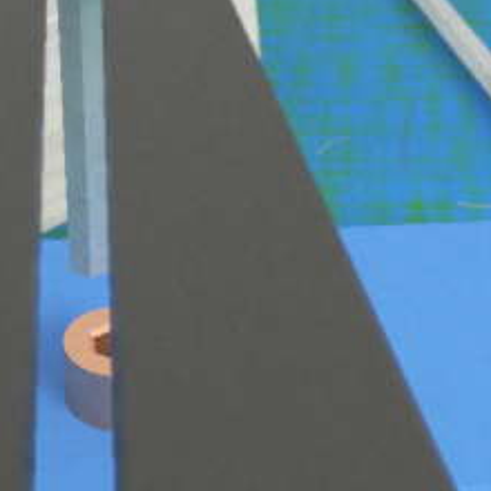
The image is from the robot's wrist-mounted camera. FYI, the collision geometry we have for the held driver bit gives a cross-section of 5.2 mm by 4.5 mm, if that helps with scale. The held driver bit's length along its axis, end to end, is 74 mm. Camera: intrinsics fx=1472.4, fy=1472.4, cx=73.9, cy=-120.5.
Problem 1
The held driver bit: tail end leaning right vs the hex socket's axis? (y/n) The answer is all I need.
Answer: no
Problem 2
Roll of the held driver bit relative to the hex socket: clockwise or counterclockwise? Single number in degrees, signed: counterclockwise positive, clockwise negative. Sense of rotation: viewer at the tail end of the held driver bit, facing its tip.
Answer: -4
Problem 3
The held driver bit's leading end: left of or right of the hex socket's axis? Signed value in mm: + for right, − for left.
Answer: -3
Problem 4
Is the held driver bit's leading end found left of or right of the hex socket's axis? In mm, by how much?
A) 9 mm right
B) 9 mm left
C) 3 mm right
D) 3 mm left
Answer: D
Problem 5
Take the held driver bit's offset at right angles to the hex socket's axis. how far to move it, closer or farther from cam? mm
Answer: closer, 1 mm
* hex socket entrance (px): (117, 340)
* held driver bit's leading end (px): (90, 265)
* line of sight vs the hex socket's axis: 52°
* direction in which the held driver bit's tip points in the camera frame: [0.04, 0.93, 0.37]
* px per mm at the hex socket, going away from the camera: 5.9
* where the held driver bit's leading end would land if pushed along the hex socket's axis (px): (91, 337)
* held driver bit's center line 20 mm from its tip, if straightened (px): (89, 101)
